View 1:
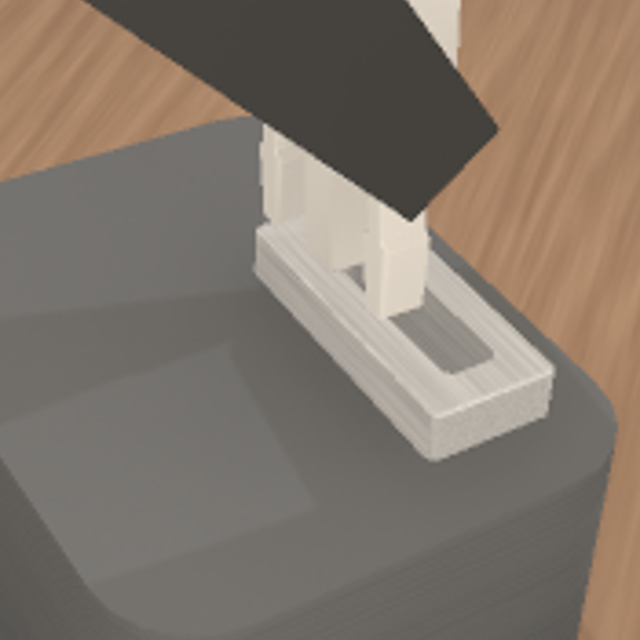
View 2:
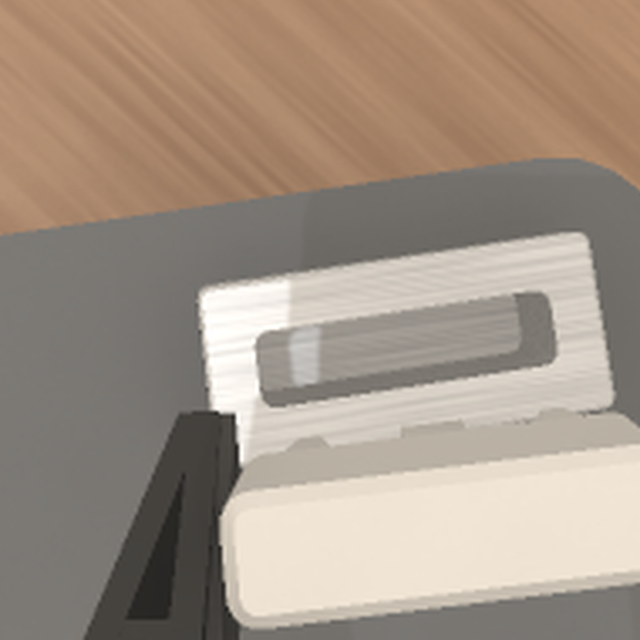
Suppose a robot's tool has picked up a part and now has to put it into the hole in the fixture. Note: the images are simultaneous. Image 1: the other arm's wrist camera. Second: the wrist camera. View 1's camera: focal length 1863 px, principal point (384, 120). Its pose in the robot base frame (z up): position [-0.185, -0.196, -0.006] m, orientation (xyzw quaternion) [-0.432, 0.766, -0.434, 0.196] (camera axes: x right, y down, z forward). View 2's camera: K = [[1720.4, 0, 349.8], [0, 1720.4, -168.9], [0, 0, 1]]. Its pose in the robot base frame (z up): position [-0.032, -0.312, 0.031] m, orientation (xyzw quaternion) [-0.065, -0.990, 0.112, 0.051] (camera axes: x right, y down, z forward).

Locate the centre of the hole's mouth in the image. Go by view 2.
(407, 348)
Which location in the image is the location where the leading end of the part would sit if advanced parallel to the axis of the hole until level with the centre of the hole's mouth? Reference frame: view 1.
(335, 318)
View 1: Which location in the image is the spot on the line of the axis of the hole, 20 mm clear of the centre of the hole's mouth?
(414, 152)
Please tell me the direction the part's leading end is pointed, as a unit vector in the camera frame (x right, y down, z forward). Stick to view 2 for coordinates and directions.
[0.01, 0.22, 0.98]
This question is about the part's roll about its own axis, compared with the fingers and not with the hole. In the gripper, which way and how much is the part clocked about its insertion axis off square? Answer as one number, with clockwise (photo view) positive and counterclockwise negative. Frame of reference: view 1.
-5°
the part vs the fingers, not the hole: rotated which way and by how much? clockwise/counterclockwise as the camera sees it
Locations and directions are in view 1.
counterclockwise, 5°
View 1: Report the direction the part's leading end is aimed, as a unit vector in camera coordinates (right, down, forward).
[-0.02, 0.88, 0.47]
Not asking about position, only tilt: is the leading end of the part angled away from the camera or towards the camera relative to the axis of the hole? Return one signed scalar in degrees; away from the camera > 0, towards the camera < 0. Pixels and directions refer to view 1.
-5
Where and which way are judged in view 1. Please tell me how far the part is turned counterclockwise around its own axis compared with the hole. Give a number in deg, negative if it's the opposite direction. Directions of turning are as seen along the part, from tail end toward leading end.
-1
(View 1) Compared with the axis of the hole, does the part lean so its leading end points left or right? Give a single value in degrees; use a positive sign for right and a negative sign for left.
3
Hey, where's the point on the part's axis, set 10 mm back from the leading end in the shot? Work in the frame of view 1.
(341, 179)
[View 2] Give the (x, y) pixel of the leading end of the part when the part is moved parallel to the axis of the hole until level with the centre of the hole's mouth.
(422, 444)
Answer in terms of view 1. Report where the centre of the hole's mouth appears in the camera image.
(400, 294)
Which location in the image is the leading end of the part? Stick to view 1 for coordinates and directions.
(340, 257)
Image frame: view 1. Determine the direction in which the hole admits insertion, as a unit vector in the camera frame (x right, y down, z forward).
[-0.08, 0.83, 0.55]
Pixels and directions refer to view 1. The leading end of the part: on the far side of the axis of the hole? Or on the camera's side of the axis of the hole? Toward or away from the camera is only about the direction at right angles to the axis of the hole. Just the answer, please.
camera's side
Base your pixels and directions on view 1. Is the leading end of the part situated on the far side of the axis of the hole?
no
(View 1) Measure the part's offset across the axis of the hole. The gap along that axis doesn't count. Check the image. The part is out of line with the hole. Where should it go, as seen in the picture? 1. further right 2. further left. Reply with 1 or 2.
1
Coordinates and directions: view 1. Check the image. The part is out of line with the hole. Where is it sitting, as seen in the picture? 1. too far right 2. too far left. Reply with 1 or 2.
2
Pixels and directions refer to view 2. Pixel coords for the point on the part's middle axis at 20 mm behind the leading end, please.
(443, 490)
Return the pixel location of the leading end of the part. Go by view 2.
(434, 456)
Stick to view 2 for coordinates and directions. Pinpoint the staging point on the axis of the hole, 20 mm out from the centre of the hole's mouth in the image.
(435, 363)
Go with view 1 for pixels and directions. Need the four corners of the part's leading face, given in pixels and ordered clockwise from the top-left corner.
(262, 213), (306, 201), (424, 304), (377, 320)
